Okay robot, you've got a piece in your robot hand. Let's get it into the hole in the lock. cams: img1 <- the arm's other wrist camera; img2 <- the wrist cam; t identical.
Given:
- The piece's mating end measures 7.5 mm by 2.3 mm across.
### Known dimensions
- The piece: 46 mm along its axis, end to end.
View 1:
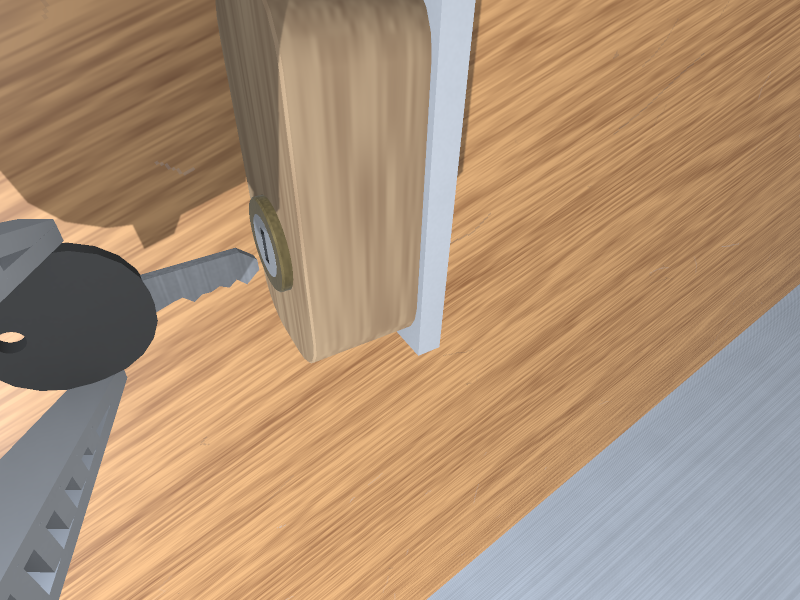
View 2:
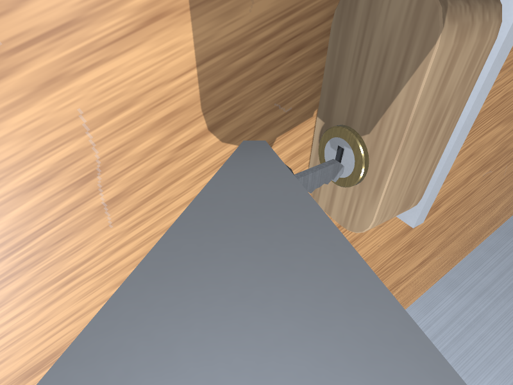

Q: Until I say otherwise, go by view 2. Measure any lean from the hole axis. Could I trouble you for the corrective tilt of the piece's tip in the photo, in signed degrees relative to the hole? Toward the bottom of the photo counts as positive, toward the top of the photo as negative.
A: +2.6°

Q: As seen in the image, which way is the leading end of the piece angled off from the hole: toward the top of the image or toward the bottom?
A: top

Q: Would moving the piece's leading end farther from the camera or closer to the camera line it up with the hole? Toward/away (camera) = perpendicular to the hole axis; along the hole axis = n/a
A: Farther

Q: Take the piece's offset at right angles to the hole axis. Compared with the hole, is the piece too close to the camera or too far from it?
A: Too close
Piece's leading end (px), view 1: (256, 262)
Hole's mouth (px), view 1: (264, 246)
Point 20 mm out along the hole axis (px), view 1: (162, 271)
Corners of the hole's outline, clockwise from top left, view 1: (259, 226), (263, 231), (269, 265), (265, 259)
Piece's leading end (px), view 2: (341, 168)
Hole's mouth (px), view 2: (338, 157)
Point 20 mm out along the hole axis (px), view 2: (289, 174)
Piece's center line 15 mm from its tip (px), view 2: (304, 183)
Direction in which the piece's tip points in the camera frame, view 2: [0.83, -0.34, 0.45]
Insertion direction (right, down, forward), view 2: [0.86, -0.30, 0.42]
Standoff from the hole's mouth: 3 mm
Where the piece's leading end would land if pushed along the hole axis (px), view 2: (348, 165)
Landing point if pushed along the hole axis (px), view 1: (272, 257)

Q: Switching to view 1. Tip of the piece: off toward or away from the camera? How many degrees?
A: Away, 2.0°

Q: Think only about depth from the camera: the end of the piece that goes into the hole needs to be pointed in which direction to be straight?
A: Toward the camera
